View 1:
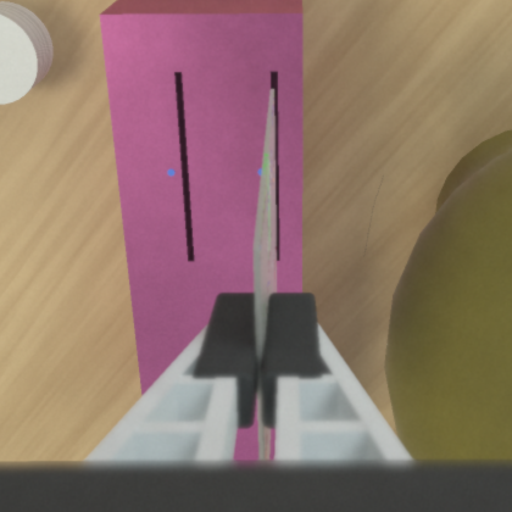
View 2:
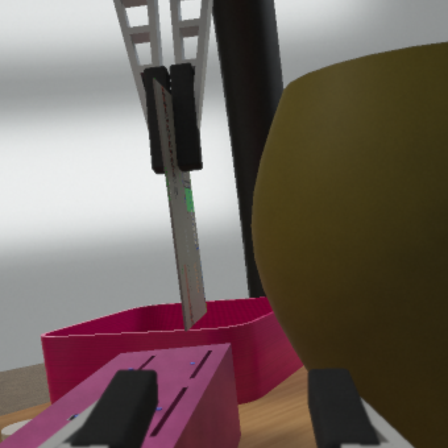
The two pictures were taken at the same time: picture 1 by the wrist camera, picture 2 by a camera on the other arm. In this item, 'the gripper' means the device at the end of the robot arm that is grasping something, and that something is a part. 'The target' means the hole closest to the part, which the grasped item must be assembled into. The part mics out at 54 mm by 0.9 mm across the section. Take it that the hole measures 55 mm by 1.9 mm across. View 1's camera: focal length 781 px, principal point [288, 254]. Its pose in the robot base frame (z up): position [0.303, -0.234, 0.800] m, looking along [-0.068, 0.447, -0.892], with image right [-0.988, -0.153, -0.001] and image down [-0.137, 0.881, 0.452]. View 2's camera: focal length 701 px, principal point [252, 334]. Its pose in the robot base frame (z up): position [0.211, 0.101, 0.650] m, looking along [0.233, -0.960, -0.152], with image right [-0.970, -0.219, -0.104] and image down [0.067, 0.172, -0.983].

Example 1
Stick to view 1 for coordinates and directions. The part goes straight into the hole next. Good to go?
Yes. It's lined up and straight, so slide it straight in.

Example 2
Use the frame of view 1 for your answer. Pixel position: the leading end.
[273, 193]

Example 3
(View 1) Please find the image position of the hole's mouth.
[275, 171]

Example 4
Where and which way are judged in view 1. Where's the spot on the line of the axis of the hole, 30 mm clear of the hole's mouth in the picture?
[273, 216]

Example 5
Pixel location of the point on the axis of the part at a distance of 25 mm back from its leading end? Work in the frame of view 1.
[271, 235]

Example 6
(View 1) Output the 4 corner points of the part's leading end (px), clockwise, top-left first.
[270, 94], [274, 94], [276, 281], [273, 281]

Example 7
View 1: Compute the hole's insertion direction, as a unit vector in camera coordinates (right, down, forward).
[0.00, -0.45, 0.89]

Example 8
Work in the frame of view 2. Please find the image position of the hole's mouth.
[202, 363]

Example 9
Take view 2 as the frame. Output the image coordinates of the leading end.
[197, 321]

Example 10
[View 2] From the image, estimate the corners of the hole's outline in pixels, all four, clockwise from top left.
[208, 350], [212, 350], [194, 377], [189, 378]

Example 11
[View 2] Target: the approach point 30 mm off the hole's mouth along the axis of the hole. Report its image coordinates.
[193, 287]

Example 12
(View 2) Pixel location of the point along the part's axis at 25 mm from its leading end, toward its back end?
[189, 257]

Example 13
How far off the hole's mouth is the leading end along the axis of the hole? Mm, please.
16.7 mm

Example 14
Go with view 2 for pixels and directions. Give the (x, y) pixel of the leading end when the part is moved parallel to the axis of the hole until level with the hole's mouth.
[201, 362]

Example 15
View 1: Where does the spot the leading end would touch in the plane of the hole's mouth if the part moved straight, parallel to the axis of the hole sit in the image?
[274, 170]
